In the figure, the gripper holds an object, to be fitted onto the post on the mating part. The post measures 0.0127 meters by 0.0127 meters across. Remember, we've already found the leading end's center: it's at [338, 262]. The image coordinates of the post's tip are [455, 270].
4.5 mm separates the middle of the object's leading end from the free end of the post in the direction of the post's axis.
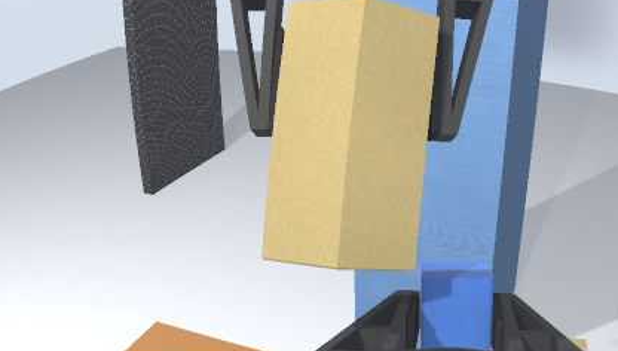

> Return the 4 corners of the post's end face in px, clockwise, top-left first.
[419, 262], [485, 262], [494, 278], [421, 278]
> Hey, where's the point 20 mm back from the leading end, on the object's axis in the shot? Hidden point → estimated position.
[350, 136]
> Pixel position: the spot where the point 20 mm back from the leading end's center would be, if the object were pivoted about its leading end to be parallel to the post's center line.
[338, 135]
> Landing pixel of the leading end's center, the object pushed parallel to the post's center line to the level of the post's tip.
[339, 289]
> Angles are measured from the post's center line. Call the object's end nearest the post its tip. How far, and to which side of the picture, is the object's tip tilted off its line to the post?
4.6° to the left
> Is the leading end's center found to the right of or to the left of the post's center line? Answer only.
left
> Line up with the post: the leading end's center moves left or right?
right
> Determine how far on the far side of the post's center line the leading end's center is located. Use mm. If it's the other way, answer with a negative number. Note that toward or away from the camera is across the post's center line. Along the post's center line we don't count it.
-14
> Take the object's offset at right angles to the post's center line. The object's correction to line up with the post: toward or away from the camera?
Away
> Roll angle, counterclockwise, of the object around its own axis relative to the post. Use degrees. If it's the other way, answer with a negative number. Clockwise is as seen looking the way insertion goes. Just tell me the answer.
4.0
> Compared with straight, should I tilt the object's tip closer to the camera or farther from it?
Farther from the camera.
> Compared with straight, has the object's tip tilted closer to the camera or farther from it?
Closer to the camera.
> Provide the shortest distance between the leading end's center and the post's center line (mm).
25
